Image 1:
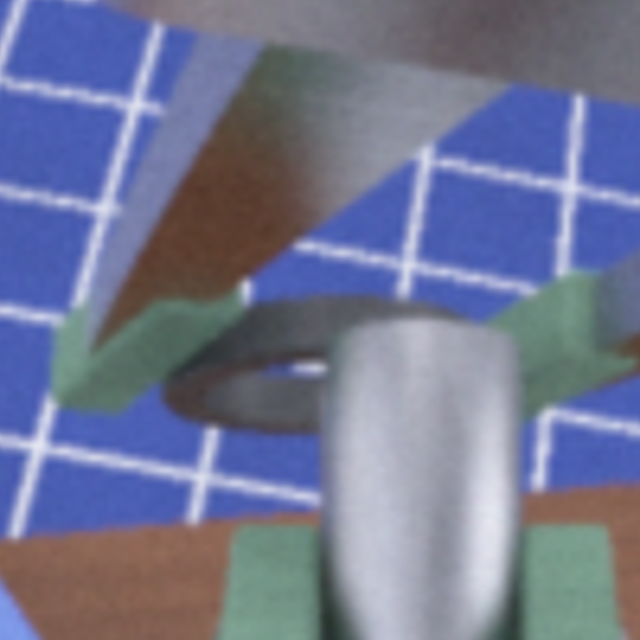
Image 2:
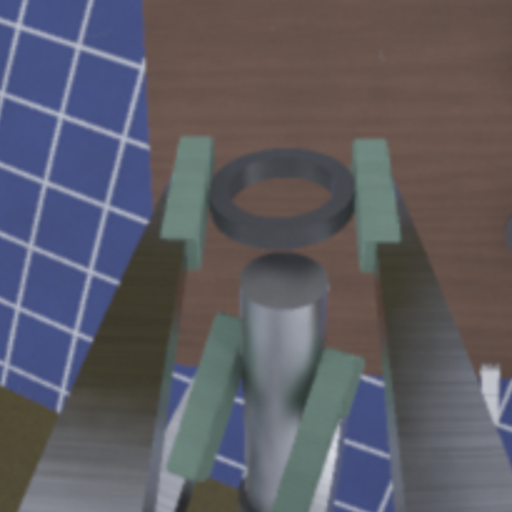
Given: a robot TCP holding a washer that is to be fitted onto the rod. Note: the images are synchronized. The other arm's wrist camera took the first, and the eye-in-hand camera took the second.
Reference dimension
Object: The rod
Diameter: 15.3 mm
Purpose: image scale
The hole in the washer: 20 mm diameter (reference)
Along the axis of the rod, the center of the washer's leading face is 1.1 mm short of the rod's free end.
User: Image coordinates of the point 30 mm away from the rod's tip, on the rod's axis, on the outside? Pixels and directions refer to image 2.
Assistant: (285, 130)
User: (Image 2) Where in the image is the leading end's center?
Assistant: (282, 206)
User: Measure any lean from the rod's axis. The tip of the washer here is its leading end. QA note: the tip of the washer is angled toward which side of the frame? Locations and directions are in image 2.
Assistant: Right
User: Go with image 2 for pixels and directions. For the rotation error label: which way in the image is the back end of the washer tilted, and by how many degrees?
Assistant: Left, 3°
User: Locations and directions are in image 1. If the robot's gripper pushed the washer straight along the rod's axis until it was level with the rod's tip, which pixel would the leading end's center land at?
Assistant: (321, 408)
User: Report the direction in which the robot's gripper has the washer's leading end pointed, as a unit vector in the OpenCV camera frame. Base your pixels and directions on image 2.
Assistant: [0.04, 0.85, 0.53]
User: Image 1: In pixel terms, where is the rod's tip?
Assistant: (421, 348)
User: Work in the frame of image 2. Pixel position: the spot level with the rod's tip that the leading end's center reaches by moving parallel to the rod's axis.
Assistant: (282, 211)
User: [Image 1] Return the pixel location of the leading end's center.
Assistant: (321, 395)
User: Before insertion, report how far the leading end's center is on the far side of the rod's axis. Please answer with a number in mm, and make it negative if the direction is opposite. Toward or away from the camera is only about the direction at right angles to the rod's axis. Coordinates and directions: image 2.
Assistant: +19.8
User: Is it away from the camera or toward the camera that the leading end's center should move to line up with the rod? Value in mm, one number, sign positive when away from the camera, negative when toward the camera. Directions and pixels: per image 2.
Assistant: -19.8
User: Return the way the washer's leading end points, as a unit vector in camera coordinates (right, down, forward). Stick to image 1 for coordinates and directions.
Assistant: [0.06, 0.99, -0.16]
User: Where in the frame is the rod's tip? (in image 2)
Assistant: (283, 280)
